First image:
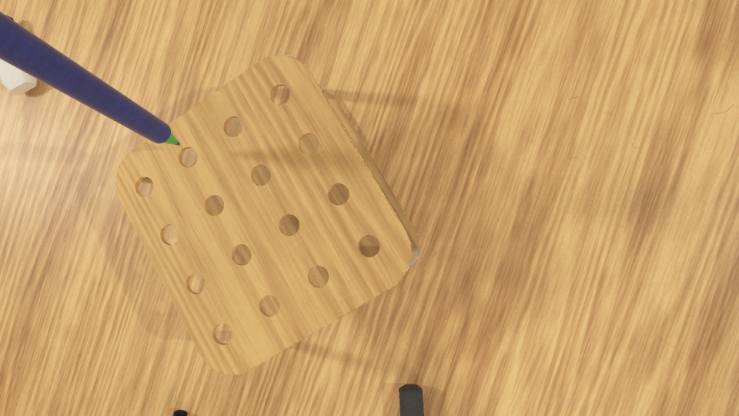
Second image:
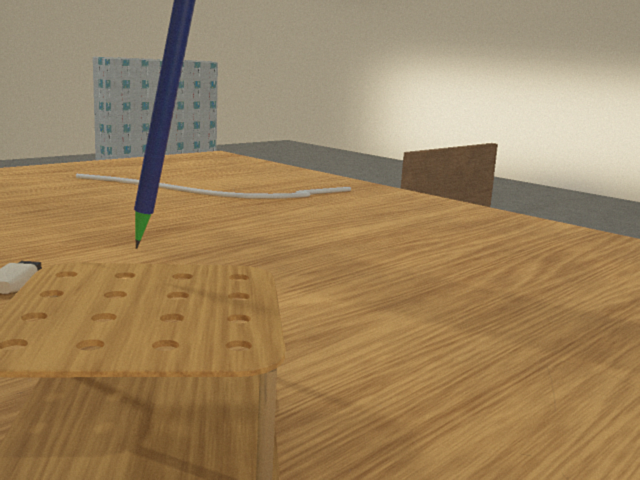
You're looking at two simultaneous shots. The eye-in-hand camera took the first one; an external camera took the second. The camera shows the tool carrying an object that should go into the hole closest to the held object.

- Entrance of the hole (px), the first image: (188, 157)
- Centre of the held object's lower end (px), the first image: (179, 144)
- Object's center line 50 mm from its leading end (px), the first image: (93, 92)
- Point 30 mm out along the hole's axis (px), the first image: (133, 144)
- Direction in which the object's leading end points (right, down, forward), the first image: [0.00, 0.12, 0.99]
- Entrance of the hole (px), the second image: (125, 275)
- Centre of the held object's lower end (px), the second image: (136, 248)
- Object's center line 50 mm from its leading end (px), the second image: (161, 120)
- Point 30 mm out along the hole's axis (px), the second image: (123, 198)
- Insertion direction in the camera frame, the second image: [-0.05, 0.96, 0.26]
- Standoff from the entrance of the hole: 10.5 mm
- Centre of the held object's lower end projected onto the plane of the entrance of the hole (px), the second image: (136, 274)
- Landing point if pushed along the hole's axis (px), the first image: (195, 149)

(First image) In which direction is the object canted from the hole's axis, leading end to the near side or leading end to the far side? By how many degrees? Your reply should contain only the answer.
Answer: Far side, 8.3°

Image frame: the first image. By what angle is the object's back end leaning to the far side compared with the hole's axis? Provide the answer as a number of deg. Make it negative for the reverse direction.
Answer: -8.3

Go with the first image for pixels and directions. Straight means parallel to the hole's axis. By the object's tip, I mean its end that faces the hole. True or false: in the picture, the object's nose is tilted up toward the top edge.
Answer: False

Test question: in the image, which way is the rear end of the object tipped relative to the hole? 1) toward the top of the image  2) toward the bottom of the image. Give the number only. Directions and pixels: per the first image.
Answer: 1

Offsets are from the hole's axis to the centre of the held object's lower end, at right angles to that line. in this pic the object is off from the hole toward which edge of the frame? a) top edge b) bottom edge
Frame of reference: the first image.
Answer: a

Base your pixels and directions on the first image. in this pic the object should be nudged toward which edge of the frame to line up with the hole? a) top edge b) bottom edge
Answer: b

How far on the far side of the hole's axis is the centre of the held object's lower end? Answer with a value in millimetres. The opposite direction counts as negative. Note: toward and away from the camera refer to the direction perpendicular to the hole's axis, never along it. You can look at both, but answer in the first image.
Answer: -2.2

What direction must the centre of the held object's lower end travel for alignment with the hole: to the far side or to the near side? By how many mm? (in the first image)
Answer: Far side, 2.2 mm

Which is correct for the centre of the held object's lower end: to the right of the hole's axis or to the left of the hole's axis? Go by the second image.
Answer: Right
